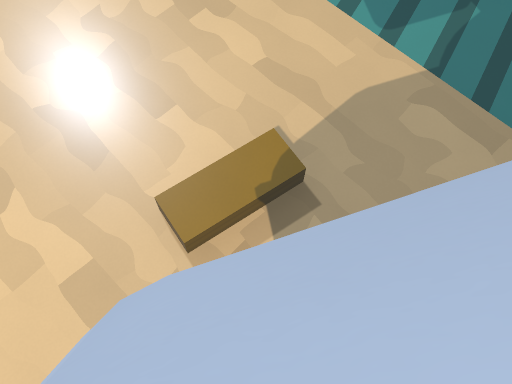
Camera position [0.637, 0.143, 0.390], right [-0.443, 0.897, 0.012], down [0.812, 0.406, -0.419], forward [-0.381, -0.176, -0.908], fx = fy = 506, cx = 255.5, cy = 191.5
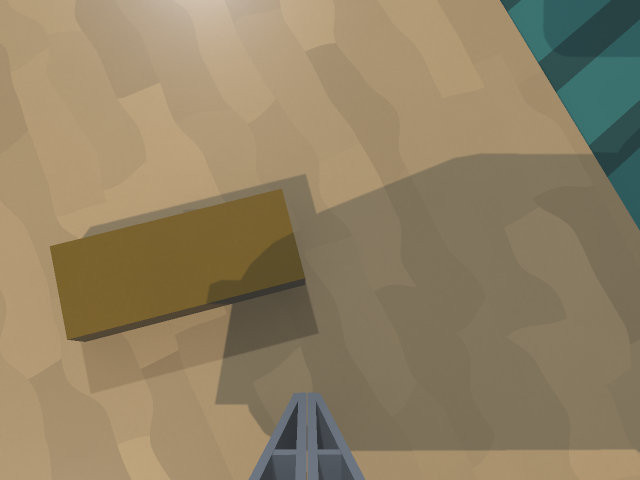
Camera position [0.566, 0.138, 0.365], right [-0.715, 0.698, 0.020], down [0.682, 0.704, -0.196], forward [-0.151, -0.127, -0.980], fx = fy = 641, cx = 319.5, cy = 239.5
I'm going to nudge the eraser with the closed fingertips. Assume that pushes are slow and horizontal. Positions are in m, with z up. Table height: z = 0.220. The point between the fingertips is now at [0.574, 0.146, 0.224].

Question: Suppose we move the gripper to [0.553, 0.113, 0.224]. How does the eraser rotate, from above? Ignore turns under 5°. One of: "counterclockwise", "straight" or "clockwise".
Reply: counterclockwise

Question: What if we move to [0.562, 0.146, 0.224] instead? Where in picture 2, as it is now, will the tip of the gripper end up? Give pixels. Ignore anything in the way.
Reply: [347, 382]
